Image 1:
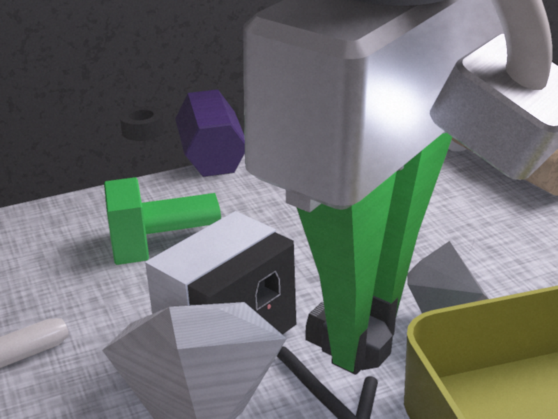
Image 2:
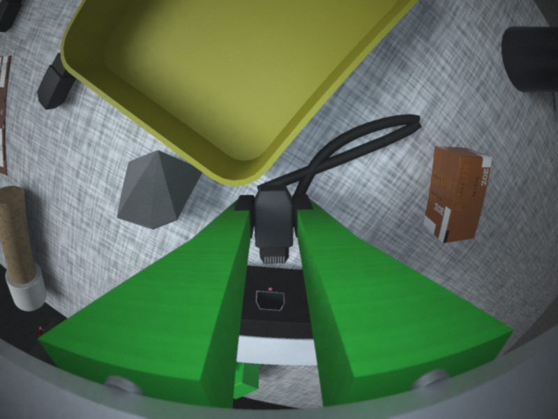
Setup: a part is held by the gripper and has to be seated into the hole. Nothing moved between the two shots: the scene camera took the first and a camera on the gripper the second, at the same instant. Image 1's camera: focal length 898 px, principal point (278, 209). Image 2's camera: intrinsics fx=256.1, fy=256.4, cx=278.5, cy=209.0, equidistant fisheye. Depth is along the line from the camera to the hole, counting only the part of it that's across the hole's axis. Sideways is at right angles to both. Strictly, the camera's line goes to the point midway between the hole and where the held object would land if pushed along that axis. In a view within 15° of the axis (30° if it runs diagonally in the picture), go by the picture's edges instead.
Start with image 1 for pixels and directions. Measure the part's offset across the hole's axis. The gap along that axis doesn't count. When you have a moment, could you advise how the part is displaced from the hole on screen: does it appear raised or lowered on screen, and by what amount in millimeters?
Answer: Lowered, 2.4 mm
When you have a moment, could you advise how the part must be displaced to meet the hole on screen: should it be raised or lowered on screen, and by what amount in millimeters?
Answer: Raised, 2.4 mm
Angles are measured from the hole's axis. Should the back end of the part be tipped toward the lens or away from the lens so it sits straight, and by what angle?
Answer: Toward the lens, 7°
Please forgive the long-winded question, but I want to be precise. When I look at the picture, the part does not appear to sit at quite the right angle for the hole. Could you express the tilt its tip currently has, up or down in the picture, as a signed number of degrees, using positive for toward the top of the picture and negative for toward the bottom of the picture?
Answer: -3°
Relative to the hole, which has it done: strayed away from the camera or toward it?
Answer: away
